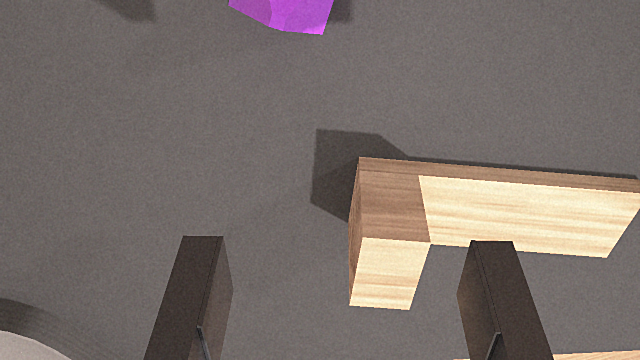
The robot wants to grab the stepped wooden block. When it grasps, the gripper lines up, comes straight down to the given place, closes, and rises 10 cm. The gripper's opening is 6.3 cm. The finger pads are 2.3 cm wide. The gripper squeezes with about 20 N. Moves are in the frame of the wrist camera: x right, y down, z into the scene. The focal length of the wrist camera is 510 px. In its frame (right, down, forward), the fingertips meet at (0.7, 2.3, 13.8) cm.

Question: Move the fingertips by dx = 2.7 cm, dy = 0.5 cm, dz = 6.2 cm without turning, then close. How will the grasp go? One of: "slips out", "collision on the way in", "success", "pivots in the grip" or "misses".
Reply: misses

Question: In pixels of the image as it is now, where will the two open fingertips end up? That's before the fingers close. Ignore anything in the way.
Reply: (325, 251) and (487, 253)
